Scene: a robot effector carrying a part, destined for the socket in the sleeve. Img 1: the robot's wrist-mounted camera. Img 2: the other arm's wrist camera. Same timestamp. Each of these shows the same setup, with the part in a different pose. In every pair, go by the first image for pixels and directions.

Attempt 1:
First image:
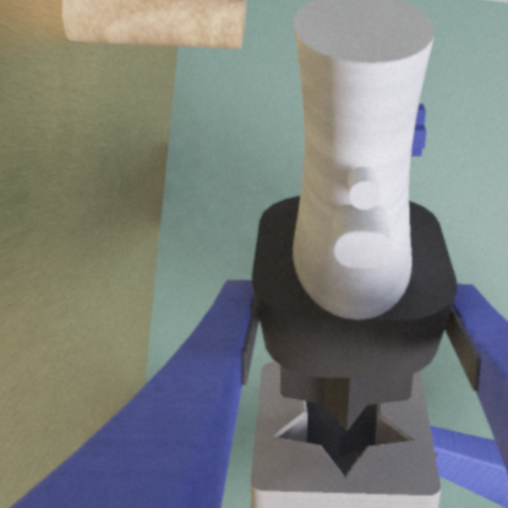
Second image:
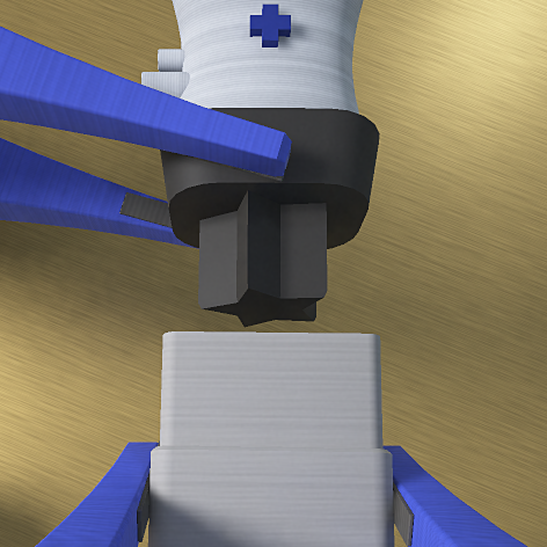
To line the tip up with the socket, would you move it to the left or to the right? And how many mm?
0 mm
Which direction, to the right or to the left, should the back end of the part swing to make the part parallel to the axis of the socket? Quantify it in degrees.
0 degrees
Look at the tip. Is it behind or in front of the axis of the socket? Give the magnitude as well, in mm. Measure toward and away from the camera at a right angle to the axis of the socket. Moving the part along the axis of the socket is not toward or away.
0 mm
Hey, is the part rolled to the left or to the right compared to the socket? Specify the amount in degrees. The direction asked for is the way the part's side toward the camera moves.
0 degrees
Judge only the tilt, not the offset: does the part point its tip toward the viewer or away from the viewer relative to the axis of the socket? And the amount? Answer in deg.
0 degrees

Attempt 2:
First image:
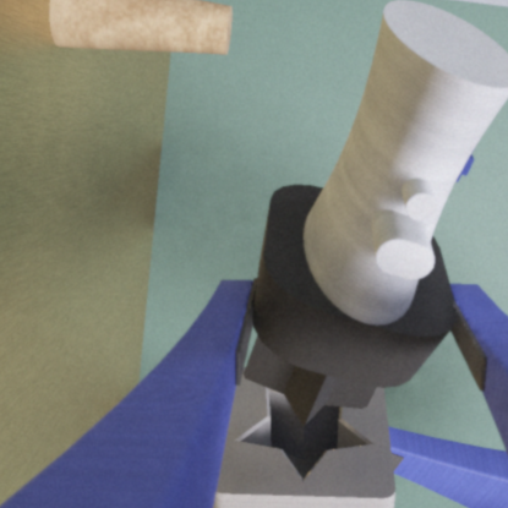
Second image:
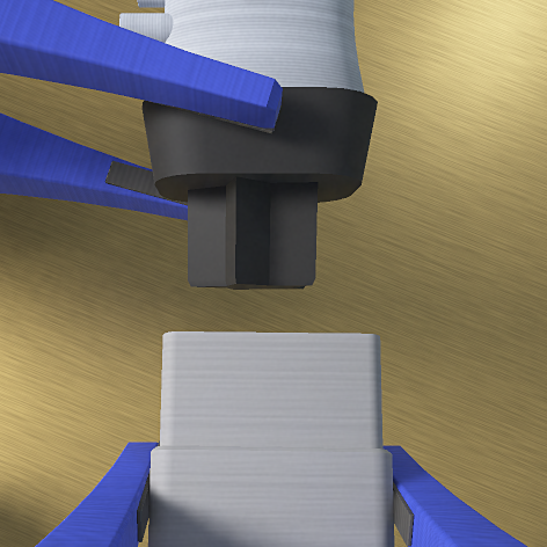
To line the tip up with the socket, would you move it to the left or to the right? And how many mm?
0 mm
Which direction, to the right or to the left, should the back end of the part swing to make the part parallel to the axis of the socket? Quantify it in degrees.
left, 17 degrees
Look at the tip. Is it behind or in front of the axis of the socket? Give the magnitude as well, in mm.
in front, 2 mm
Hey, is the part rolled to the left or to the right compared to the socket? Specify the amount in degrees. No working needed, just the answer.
0 degrees
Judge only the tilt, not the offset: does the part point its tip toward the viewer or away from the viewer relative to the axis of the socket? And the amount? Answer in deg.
0 degrees

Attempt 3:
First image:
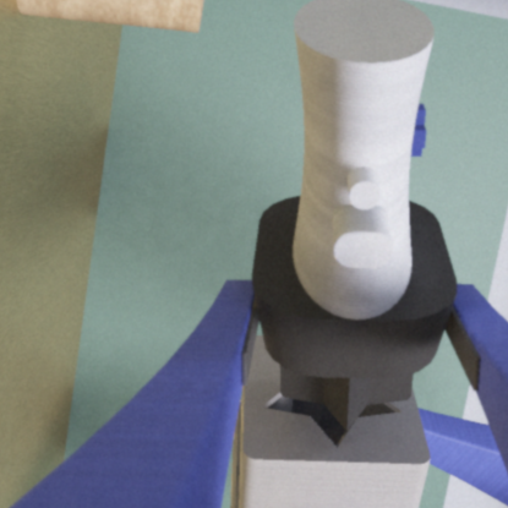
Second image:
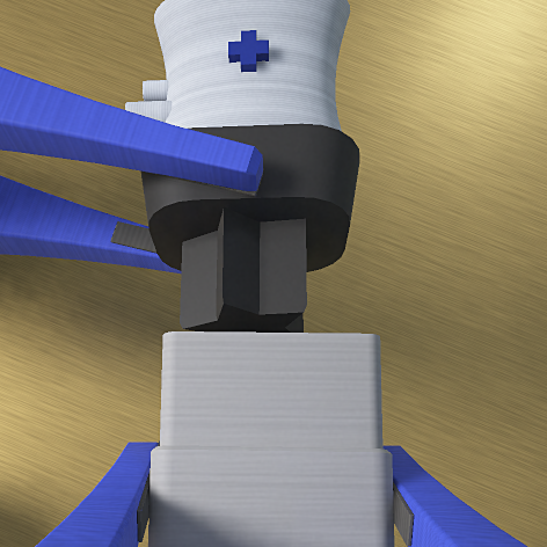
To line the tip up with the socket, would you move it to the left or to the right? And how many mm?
left, 3 mm
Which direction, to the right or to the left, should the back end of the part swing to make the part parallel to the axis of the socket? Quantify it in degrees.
right, 4 degrees
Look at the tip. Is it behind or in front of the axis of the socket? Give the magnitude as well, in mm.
in front, 3 mm
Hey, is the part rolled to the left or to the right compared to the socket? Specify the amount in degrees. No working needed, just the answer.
left, 4 degrees
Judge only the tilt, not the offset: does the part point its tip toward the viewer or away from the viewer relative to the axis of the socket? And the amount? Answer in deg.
away, 1 degree
